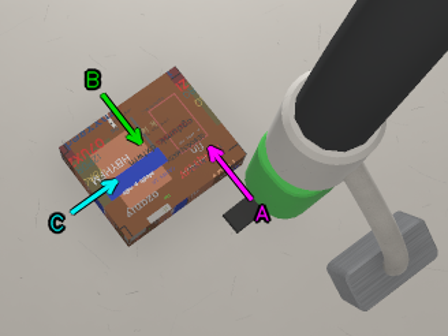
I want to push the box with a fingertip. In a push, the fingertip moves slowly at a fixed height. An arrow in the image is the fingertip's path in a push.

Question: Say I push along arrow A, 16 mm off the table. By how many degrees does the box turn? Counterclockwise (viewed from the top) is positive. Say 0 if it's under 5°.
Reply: 16
